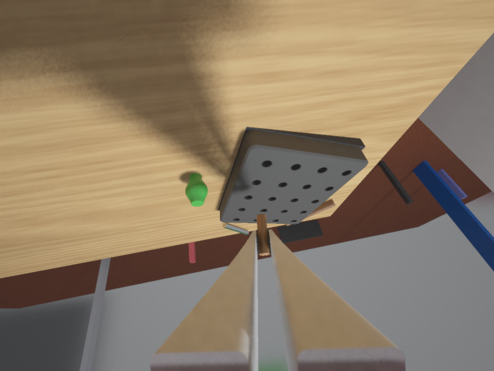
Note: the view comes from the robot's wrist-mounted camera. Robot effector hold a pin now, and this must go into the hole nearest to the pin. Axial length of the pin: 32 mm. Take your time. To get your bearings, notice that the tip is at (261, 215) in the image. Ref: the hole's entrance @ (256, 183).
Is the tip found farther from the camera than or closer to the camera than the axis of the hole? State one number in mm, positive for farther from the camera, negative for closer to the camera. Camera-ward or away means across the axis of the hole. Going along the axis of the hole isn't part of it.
5

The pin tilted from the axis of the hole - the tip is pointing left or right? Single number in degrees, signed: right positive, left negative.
4
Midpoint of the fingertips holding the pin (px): (262, 237)
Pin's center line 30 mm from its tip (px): (264, 252)
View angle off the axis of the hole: 56 degrees
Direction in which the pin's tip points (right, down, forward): [-0.04, -0.87, 0.48]
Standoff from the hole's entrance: 30 mm
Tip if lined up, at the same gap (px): (261, 212)
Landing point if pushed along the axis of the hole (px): (256, 186)
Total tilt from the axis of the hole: 6 degrees
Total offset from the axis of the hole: 5 mm
